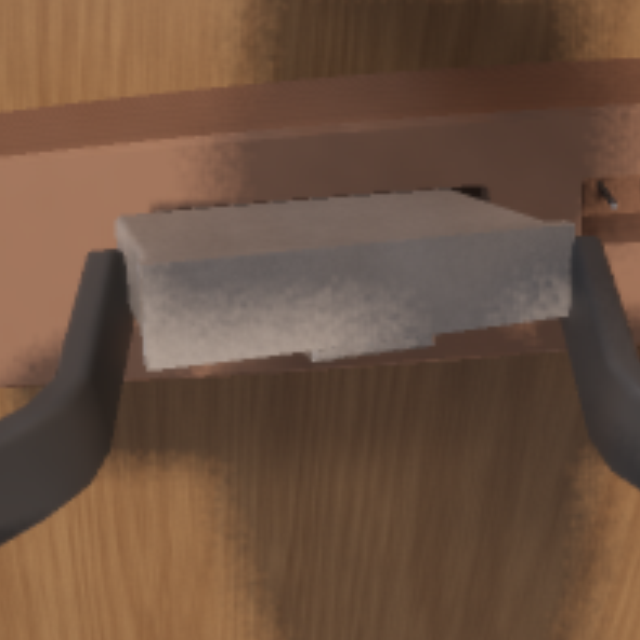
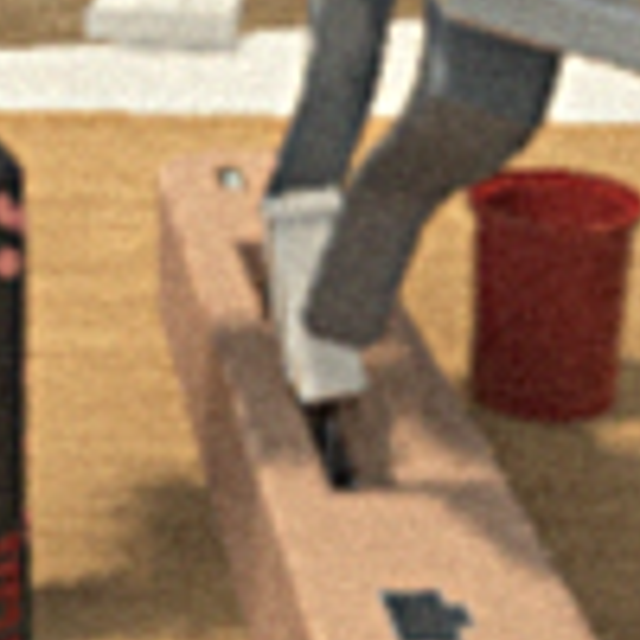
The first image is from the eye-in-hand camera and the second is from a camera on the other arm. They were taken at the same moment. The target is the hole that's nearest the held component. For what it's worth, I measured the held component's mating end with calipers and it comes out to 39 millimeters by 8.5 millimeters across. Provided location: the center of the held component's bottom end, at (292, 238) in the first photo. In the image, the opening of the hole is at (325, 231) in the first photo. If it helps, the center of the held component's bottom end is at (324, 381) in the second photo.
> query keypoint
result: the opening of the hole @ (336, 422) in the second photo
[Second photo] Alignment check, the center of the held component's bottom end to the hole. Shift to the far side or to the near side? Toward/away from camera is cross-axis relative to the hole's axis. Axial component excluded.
far side
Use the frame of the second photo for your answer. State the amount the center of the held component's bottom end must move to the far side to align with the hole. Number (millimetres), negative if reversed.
3.7
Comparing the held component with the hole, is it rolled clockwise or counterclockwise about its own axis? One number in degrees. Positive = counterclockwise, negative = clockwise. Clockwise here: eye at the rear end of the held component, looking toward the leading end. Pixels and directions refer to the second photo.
-5
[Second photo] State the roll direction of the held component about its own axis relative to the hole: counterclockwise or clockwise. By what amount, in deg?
clockwise, 5 degrees
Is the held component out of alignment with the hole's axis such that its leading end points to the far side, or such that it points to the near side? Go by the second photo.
near side
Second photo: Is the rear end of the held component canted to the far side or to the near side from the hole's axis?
far side
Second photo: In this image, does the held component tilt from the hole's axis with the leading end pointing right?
yes
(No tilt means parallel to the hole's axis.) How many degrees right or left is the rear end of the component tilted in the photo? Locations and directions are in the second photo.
12° left.
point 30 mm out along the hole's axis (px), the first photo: (317, 351)
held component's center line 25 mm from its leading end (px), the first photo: (374, 292)
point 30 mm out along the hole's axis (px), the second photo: (344, 219)
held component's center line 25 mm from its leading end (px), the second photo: (293, 198)
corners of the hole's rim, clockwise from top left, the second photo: (281, 364), (340, 362), (399, 489), (332, 492)
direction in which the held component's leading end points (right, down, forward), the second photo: [0.16, 0.99, -0.03]
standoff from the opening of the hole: 7.9 mm
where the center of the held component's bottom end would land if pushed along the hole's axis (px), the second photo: (322, 434)
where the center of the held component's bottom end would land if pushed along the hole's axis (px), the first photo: (296, 213)
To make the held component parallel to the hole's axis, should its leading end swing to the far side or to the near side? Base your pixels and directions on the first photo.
near side
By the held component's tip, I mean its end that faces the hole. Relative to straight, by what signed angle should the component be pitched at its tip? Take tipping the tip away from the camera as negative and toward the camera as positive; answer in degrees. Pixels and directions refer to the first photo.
+12°
